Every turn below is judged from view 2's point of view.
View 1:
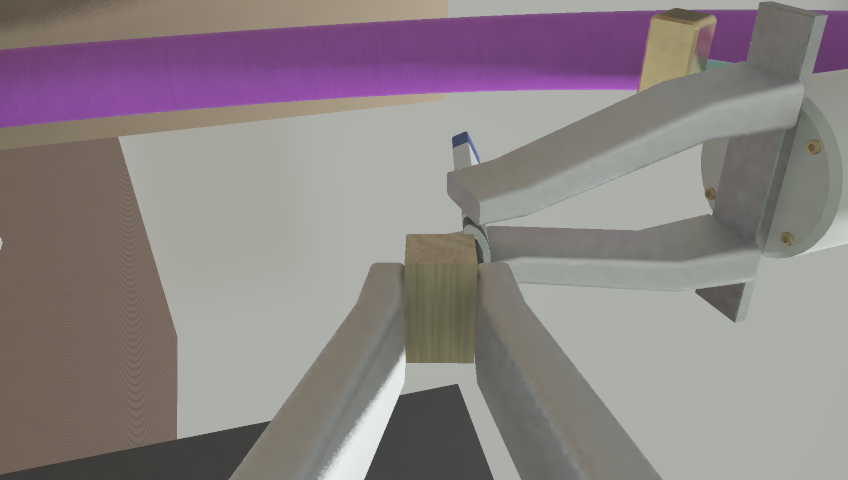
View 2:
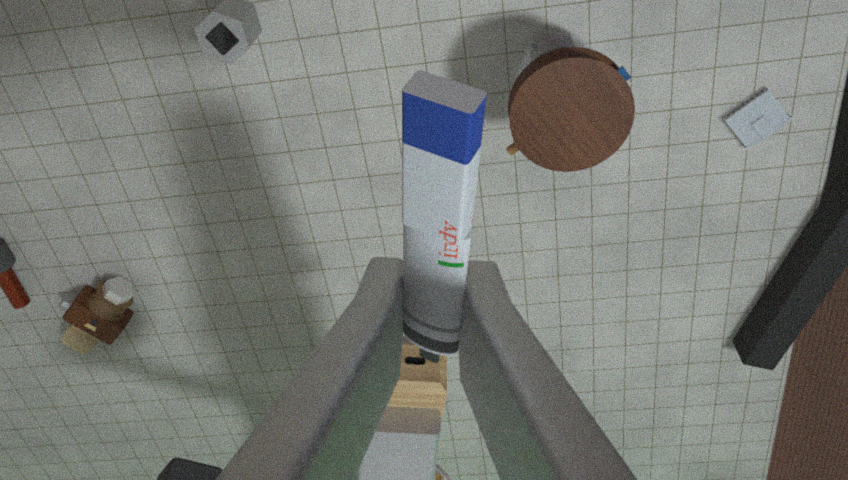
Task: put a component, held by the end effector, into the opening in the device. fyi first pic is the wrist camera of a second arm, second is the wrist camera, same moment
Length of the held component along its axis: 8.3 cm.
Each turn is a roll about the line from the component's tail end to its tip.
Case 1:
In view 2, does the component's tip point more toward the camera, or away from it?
Away

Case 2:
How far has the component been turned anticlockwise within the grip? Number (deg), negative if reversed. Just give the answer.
-25

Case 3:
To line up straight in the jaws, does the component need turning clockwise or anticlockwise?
Anticlockwise
